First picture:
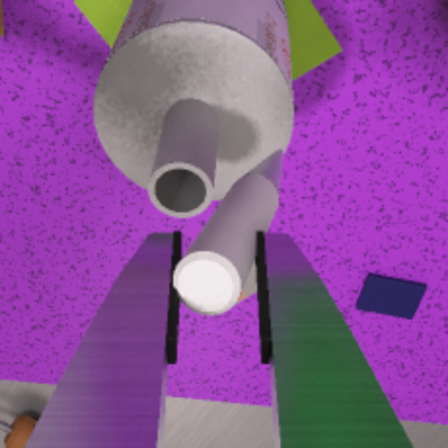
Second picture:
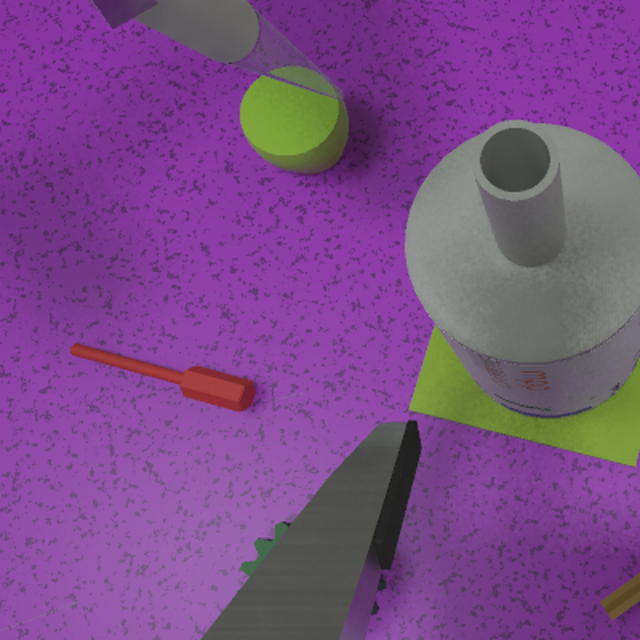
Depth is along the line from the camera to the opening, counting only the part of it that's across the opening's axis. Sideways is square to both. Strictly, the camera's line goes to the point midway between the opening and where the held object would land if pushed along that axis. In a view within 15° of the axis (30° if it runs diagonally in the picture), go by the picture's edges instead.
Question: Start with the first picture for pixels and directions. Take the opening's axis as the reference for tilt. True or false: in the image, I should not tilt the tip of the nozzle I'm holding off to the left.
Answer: False

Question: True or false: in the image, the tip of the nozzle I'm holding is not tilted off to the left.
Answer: True

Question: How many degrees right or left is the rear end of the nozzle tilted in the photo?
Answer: 10° left.

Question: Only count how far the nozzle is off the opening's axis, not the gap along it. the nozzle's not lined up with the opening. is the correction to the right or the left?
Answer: to the left

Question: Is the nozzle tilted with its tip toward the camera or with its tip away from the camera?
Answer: It's tilted 15° with its tip away from the camera.

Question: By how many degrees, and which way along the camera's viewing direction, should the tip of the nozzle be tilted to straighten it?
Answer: 15° toward the camera

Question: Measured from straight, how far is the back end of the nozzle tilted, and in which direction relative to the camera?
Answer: 15°, toward the camera

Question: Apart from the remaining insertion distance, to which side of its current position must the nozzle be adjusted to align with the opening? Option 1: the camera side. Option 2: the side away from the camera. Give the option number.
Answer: 2

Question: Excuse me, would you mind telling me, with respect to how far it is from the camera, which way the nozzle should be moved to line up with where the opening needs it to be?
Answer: Farther from the camera

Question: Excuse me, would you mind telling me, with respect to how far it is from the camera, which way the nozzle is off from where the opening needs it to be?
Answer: Too near the camera
